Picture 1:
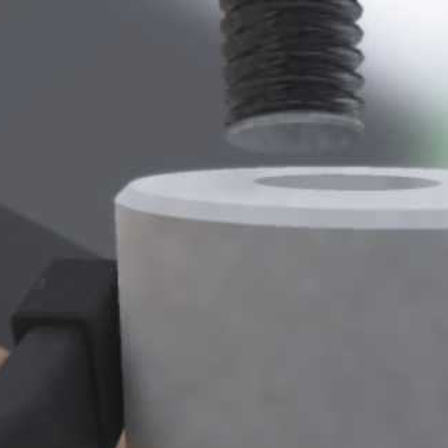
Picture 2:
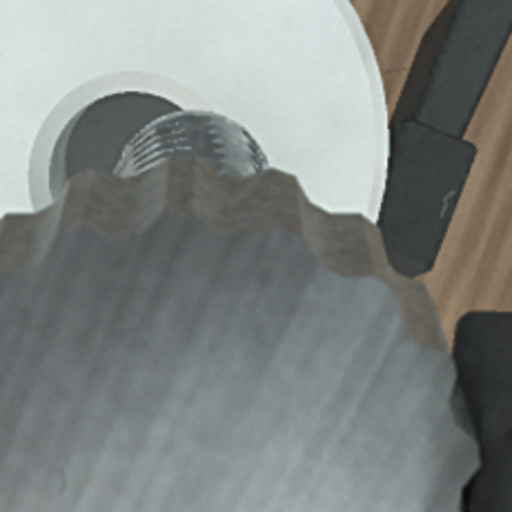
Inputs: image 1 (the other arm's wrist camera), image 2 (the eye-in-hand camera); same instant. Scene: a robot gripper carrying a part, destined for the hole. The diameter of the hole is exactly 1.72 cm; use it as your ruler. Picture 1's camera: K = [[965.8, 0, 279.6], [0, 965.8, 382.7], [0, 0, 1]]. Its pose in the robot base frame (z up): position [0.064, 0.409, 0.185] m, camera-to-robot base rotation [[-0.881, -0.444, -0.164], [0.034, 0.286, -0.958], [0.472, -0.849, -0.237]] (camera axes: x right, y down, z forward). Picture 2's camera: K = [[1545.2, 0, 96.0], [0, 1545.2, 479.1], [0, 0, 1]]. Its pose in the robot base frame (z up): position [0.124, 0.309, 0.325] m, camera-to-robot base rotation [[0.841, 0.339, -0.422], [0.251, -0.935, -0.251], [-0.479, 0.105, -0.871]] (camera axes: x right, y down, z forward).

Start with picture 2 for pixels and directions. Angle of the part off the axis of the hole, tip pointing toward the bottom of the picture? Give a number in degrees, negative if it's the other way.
-15

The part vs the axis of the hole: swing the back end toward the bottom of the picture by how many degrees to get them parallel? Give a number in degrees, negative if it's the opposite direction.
-15

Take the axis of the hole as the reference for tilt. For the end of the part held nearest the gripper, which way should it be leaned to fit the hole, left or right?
right

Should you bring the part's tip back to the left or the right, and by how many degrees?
The left, 2°

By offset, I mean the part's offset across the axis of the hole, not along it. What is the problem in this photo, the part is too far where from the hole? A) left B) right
B

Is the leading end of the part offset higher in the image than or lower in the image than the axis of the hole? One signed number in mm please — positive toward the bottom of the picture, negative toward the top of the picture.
0.4

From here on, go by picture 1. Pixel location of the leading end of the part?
(294, 138)

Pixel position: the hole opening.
(347, 181)

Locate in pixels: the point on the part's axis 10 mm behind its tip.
(292, 47)

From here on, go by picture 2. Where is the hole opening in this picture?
(131, 178)

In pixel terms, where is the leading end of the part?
(192, 185)

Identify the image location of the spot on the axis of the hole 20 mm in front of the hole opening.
(129, 192)

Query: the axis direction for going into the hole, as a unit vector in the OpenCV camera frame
[0.03, -0.25, 0.97]

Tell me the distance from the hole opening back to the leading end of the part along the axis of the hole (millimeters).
4.7

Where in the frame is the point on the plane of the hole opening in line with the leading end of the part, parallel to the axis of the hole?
(191, 182)

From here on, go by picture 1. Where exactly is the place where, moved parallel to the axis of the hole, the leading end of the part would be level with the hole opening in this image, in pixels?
(294, 182)

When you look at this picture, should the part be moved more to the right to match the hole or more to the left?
right

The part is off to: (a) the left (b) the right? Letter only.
a

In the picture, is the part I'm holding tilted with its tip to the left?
No

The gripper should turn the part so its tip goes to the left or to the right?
So the tip goes to the left.
